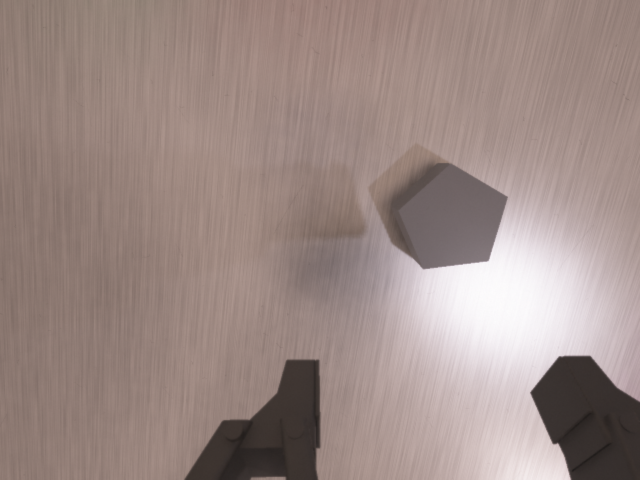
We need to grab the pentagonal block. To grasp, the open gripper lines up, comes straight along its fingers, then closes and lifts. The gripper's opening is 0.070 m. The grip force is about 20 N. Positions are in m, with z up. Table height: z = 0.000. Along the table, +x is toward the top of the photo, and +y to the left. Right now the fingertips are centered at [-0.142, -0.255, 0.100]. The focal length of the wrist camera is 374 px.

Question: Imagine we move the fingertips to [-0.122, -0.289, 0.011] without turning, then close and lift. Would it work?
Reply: Yes
